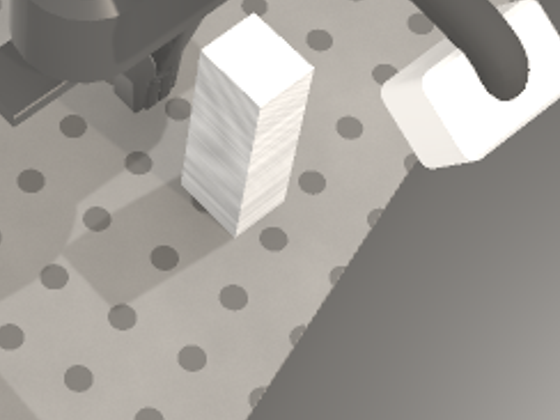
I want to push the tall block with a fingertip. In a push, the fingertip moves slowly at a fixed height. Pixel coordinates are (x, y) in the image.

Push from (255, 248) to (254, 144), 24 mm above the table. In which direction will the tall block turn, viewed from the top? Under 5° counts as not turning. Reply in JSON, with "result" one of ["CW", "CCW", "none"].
{"result": "CCW"}
